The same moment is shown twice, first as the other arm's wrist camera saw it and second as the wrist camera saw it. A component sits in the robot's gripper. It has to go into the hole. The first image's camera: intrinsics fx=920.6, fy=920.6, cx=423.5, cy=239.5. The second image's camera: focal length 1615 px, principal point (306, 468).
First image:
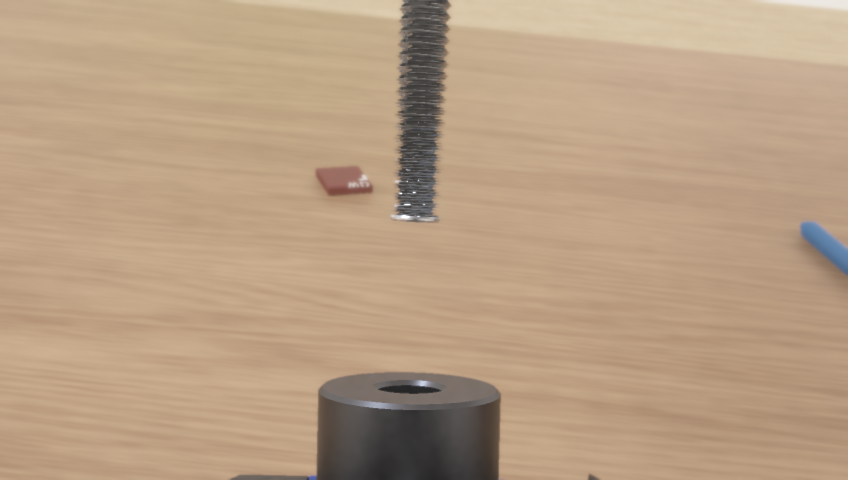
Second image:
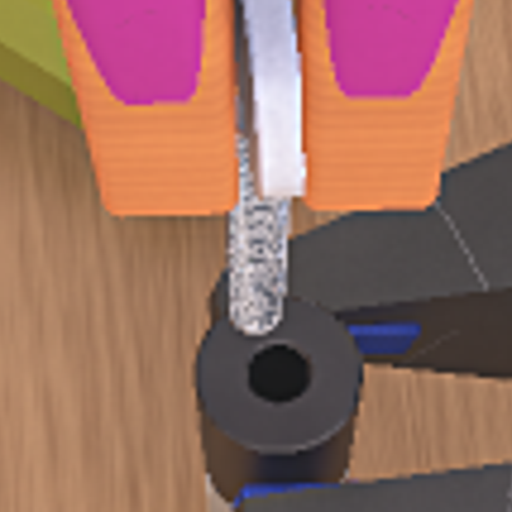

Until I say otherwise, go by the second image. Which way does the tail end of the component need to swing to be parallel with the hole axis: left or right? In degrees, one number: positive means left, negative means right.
1.2
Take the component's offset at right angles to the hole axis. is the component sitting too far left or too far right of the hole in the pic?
too far left
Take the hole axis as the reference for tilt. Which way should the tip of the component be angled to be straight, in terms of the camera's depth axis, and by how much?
Away from the camera, 1.6°
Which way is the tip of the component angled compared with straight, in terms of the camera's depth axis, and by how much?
Toward the camera, 1.6°
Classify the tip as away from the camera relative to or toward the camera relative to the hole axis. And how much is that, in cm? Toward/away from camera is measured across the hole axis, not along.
Toward, 0.02 cm
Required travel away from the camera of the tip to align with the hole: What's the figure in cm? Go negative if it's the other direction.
0.02
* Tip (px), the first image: (415, 221)
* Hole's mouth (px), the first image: (409, 386)
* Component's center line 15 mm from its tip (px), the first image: (422, 62)
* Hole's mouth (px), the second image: (278, 371)
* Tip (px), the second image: (255, 310)
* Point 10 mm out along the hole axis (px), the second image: (279, 331)
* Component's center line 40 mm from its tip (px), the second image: (264, 55)
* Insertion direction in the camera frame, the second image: [-0.02, 0.31, 0.95]
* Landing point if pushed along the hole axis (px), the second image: (256, 372)
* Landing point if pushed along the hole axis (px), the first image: (411, 382)
